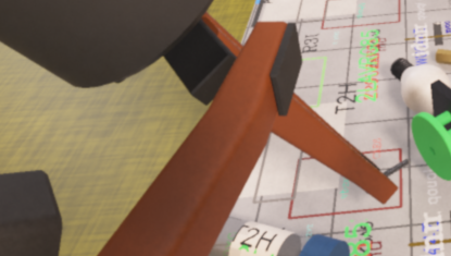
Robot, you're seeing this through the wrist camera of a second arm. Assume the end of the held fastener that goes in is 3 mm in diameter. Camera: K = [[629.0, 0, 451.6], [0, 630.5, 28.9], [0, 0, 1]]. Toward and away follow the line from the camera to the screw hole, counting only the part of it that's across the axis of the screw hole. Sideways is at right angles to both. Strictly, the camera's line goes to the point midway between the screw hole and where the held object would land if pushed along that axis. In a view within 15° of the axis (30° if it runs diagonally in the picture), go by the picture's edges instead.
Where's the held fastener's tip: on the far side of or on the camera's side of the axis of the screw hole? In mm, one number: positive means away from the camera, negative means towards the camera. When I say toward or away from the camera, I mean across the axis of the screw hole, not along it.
2.0
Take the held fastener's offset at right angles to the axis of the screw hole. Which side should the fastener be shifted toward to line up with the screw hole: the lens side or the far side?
the lens side
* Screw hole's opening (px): [432, 151]
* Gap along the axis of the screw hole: 11.6 mm
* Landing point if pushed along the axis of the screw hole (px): [429, 148]
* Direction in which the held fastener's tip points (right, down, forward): [0.78, -0.39, 0.48]
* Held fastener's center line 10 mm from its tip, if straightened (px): [389, 172]
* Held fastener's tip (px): [408, 161]
